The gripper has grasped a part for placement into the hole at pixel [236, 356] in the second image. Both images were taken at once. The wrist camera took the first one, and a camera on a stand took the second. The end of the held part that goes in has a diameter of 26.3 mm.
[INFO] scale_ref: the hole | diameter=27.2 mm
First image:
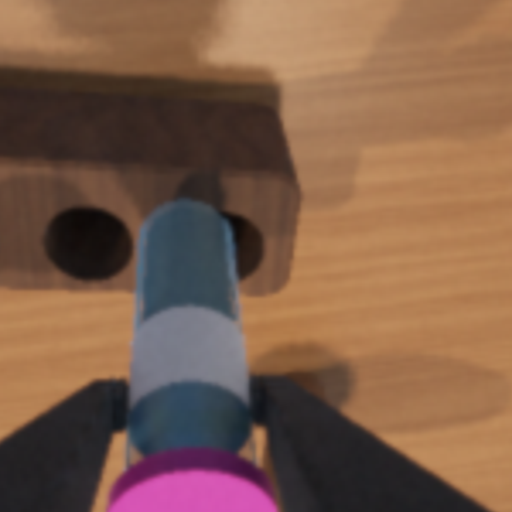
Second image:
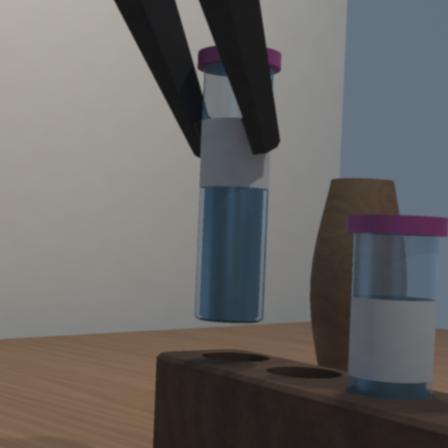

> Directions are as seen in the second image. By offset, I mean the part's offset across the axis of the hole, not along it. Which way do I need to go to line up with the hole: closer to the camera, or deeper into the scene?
Deeper into the scene.
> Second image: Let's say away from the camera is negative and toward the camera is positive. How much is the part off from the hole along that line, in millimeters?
+17.5 mm
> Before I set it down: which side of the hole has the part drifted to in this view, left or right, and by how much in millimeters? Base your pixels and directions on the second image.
Left, 3.5 millimeters
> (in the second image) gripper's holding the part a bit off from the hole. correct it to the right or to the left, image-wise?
to the right
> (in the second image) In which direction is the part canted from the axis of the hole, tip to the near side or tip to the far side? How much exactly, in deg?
0°
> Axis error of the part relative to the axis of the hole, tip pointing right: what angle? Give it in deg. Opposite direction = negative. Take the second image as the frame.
0
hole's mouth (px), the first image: (222, 250)
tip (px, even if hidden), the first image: (186, 239)
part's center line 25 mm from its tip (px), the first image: (187, 290)
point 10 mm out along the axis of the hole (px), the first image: (223, 267)
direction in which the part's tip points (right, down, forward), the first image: [-0.10, -0.63, 0.77]
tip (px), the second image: (228, 320)
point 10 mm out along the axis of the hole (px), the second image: (237, 331)
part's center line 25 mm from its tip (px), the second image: (231, 254)
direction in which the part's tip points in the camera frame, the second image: [-0.04, 1.00, 0.01]
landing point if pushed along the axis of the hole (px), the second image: (226, 362)
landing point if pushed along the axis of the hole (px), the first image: (185, 211)
